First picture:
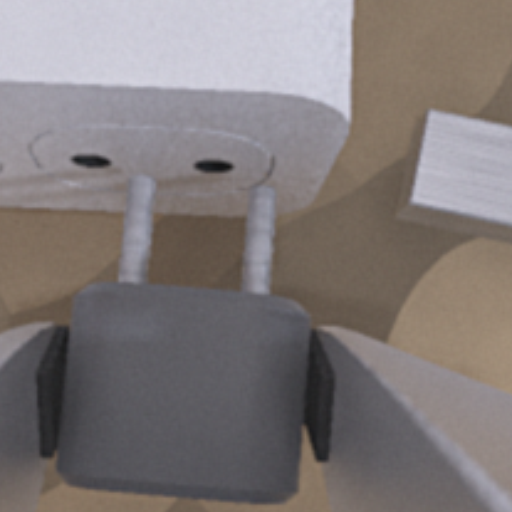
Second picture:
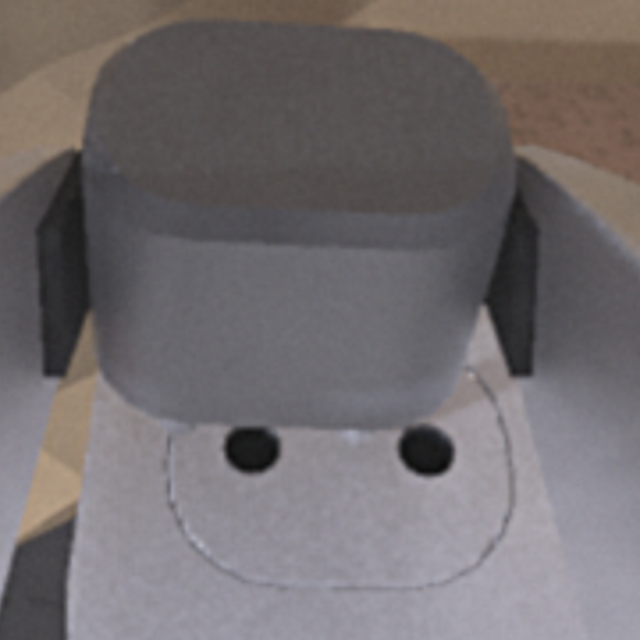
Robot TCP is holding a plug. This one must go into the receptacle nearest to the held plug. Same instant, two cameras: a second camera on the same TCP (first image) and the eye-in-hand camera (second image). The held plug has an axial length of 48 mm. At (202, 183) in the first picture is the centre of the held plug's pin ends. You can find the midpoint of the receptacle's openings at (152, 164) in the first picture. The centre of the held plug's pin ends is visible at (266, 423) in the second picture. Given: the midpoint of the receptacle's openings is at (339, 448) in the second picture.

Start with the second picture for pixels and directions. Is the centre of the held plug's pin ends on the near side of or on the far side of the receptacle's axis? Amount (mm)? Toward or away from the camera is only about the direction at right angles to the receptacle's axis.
0.9 mm to the far side
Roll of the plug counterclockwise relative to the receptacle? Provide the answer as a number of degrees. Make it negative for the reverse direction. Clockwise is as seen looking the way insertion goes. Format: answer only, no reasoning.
0
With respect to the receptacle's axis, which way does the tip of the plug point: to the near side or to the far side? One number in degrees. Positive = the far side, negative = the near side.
0
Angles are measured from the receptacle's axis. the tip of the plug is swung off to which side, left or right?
left
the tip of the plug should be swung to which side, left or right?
right
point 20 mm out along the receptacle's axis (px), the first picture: (145, 290)
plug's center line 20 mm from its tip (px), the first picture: (192, 308)
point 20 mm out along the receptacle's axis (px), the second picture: (351, 340)
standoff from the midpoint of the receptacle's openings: 2.2 mm
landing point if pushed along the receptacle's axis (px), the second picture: (266, 434)
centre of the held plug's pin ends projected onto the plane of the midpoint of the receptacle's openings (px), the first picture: (203, 169)
